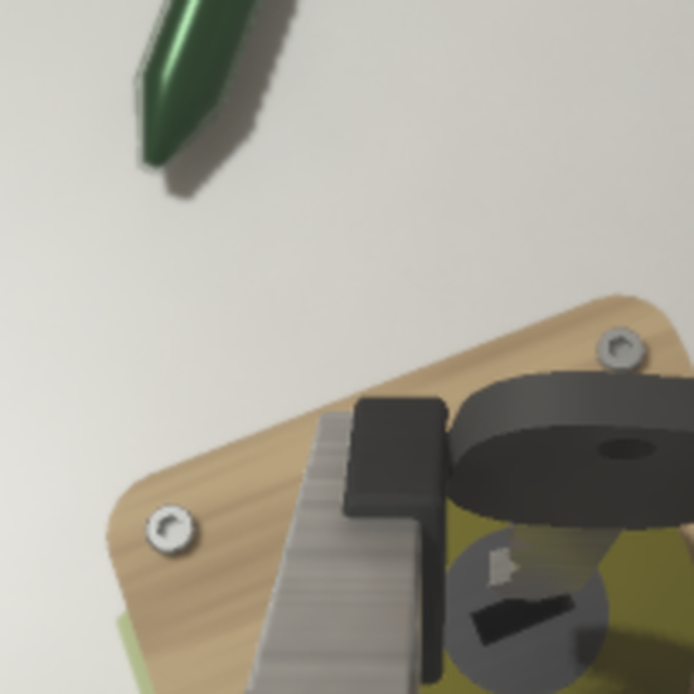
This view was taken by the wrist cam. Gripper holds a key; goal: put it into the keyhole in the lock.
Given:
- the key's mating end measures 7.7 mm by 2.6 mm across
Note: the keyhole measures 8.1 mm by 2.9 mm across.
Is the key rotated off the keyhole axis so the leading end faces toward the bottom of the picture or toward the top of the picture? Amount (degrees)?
Down, 1 deg
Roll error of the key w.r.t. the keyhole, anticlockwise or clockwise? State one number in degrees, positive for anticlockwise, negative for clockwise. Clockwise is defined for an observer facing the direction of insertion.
-23
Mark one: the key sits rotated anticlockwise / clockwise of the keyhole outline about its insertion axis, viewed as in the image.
clockwise
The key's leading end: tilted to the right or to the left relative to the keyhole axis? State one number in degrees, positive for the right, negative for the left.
-10
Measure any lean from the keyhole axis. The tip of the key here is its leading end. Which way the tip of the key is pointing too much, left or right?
It points too much to the left.
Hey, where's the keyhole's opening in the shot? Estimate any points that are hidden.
(523, 611)
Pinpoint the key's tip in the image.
(522, 582)
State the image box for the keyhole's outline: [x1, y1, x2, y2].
[469, 575, 576, 647]
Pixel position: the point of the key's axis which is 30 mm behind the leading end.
(605, 452)
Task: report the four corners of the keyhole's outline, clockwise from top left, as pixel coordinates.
(469, 613), (562, 575), (576, 608), (483, 647)
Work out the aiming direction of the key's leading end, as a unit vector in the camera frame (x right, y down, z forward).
[-0.19, 0.51, 0.84]
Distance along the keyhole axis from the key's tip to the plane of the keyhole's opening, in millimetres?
Can't tell exactly from nearly end-on: about 2 to 23 mm. A look from the side would settle it.
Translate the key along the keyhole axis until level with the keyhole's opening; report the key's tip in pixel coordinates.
(522, 611)
